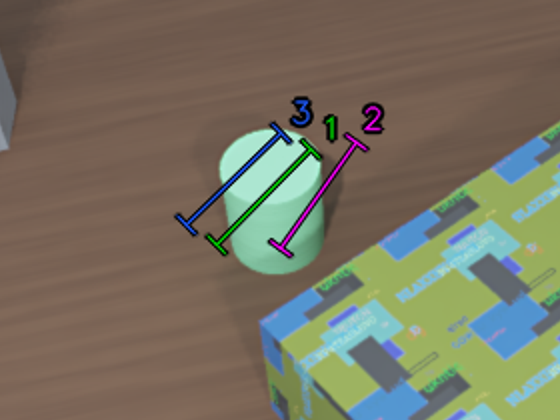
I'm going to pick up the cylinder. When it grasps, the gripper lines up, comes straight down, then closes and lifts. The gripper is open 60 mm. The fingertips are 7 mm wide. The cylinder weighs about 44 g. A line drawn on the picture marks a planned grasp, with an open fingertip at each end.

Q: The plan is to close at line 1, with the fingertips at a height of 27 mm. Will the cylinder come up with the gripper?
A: Yes.
